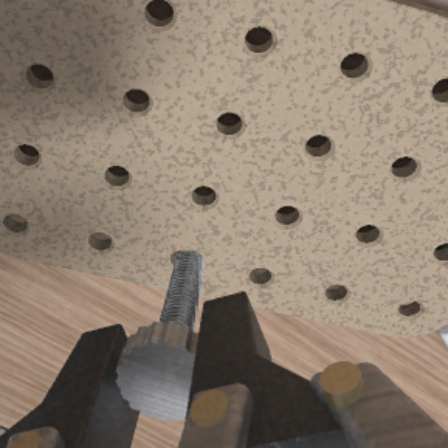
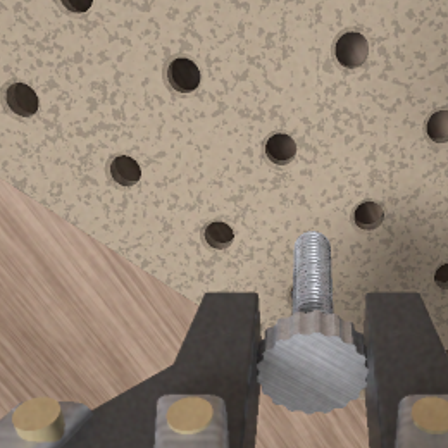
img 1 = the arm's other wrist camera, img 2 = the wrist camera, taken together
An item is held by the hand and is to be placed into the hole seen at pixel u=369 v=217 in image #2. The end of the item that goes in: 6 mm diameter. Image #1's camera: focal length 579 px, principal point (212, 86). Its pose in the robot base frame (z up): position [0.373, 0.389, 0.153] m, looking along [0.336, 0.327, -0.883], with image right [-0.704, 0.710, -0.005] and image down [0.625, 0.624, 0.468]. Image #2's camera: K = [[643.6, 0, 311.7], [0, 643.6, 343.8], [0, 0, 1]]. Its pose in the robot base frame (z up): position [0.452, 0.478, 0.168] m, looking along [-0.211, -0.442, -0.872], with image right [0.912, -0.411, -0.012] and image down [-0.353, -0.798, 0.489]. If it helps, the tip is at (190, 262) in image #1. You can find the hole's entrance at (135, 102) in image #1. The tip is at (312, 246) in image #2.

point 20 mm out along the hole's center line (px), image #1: (125, 143)
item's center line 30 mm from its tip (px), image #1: (163, 381)
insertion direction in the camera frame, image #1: [0.01, -0.47, 0.88]
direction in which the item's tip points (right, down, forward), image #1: [0.09, -0.29, 0.95]
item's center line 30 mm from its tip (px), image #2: (312, 375)
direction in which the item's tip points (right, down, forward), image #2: [0.00, -0.66, 0.75]
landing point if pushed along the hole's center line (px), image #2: (315, 166)
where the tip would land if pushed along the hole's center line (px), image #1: (197, 123)
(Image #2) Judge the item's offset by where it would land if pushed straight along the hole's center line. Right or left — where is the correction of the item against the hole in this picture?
Right
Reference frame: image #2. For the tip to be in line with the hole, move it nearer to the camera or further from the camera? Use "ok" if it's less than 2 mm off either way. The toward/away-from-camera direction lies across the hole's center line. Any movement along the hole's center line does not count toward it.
further
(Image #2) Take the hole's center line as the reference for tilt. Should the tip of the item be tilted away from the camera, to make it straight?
Yes
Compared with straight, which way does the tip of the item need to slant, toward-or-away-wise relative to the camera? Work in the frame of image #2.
Away from the camera
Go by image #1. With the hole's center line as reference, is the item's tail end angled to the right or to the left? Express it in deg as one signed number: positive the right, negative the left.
-7
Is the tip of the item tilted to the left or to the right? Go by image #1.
The tip is tilted to the right.
